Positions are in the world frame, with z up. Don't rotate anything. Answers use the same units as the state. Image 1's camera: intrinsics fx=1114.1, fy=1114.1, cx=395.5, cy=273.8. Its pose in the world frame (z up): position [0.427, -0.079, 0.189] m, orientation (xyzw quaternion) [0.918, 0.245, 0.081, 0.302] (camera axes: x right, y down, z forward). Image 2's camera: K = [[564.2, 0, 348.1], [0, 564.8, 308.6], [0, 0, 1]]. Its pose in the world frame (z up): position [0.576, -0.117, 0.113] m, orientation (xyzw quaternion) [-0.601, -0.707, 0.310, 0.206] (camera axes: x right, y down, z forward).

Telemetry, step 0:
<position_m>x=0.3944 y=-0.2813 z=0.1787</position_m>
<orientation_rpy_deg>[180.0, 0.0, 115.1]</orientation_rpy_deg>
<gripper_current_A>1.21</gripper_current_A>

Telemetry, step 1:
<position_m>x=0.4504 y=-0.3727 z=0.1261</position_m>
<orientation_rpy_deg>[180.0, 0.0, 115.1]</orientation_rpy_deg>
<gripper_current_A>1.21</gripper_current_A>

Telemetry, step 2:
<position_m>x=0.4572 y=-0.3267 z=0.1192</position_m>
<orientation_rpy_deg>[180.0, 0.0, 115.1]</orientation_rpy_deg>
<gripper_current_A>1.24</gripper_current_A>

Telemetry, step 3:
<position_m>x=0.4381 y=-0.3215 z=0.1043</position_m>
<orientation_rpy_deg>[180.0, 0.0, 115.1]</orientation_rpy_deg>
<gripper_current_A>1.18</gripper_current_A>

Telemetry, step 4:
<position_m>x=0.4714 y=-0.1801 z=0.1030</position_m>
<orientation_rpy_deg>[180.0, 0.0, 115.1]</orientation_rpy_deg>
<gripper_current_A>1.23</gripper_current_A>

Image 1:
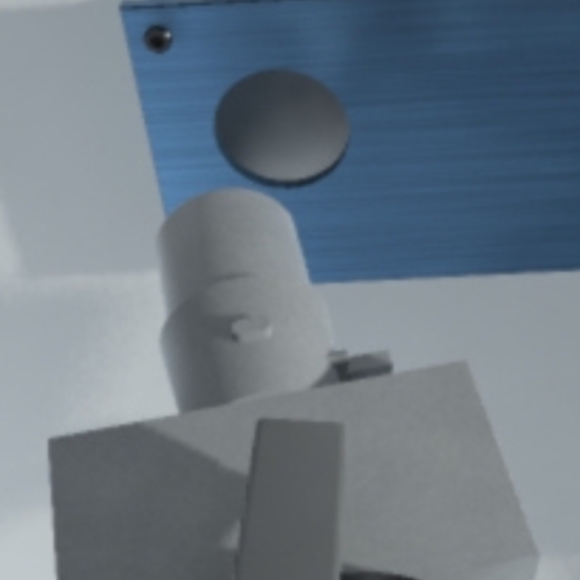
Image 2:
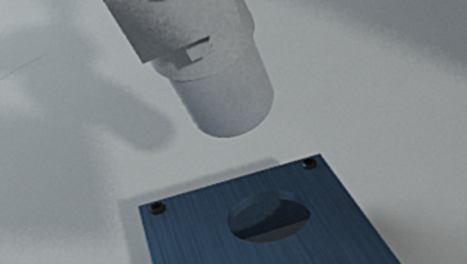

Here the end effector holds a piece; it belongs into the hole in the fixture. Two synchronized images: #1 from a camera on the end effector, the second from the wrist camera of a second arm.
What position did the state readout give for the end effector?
x=0.4714 y=-0.1801 z=0.1030
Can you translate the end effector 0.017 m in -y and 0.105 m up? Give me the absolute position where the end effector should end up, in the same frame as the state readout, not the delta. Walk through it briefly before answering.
Now at x=0.4714 y=-0.1801 z=0.1030
Move by x=0.0000 y=-0.0170 z=0.1050
x: 0.4714 + 0.0000 = 0.4714
y: -0.1801 - 0.0170 = -0.1971
z: 0.1030 + 0.1050 = 0.2080
Answer: x=0.4714 y=-0.1971 z=0.2080
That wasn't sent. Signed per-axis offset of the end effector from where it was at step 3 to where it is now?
x=0.0333 y=0.1414 z=-0.0013
